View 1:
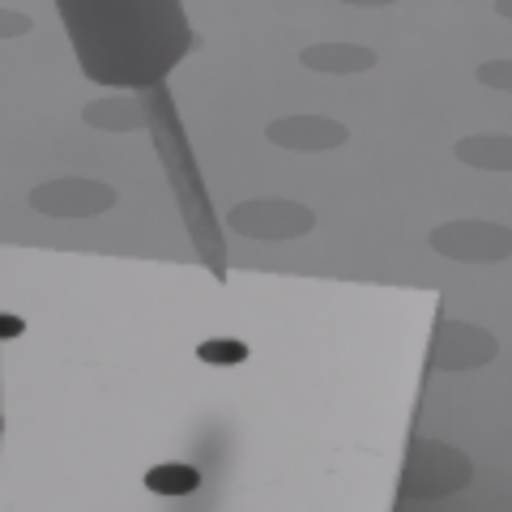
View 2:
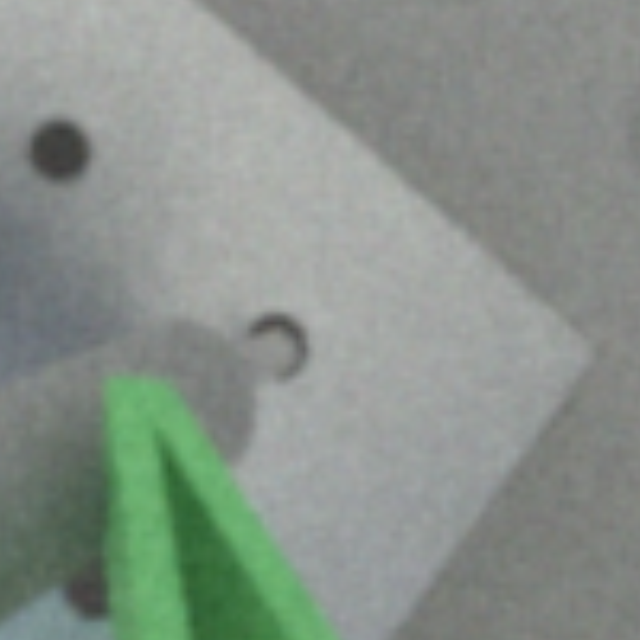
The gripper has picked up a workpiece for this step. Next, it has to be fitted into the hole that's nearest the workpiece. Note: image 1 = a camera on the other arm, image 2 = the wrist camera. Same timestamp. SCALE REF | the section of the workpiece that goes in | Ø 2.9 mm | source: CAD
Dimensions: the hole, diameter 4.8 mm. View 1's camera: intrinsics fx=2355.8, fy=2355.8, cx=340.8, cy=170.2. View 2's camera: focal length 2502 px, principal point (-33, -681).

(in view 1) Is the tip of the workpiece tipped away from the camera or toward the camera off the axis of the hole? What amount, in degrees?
away, 15 degrees

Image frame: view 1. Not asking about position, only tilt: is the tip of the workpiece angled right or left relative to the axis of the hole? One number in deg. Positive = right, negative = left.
16

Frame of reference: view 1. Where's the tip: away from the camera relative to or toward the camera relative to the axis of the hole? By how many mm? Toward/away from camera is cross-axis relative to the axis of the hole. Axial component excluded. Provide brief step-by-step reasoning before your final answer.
Tip at (223, 282), hole at (222, 351)
Gap along the axis ≈ 7.0 mm
Pushed straight in, it lands at (222, 348)
Its miss has a component of 3.0 px away from the camera
Scale that way ≈ 5.59 px/mm
Offset = 3.0 / 5.59 = 0.5 mm
Final answer: away, 0.5 mm

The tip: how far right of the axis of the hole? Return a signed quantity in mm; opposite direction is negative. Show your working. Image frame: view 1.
Tip at (223, 282), hole at (222, 351)
Gap along the axis ≈ 7.0 mm
Pushed straight in, it lands at (222, 348)
Its miss has a component of 0.1 px left
Scale that way ≈ 10.83 px/mm
Offset = 0.1 / 10.83 = 0.0 mm
Final answer: 0.0
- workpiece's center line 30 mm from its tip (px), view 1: (129, 32)
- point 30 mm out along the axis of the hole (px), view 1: (227, 54)
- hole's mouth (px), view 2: (277, 346)
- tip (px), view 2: (291, 343)
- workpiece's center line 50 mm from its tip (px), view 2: (69, 462)
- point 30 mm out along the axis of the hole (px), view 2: (331, 366)
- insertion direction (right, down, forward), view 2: [0.00, 0.34, 0.94]
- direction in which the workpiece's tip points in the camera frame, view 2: [0.36, 0.24, 0.90]
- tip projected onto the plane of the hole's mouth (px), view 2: (280, 339)

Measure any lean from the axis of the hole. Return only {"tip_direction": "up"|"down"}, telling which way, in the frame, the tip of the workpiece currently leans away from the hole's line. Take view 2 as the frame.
{"tip_direction": "up"}

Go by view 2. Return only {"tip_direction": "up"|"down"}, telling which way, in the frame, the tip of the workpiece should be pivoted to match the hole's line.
{"tip_direction": "down"}
